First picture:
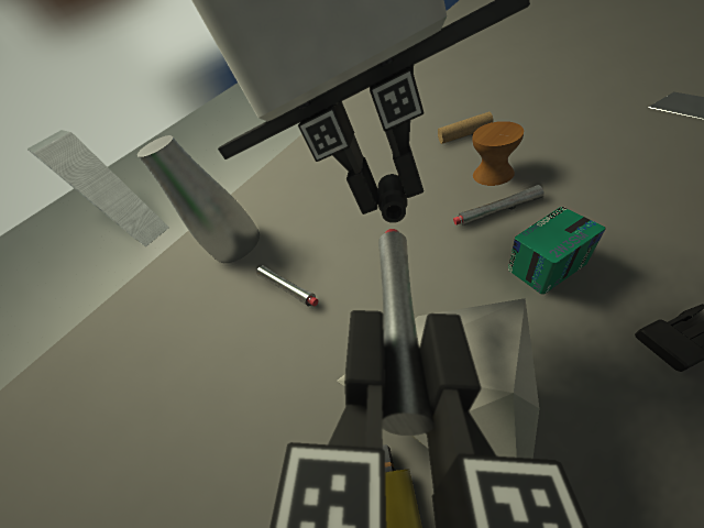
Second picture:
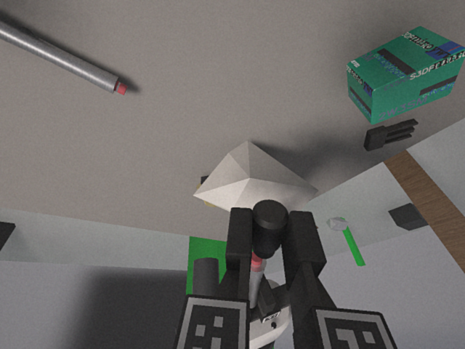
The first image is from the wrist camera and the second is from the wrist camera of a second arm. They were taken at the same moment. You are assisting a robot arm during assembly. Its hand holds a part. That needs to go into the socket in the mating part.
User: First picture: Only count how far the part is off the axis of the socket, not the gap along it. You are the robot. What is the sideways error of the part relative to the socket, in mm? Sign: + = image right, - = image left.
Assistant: -1.7 mm
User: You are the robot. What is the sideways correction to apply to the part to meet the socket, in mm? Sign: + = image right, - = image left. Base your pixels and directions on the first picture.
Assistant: +1.7 mm
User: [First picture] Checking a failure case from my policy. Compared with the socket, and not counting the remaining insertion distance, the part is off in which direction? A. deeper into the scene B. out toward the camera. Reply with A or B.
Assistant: A
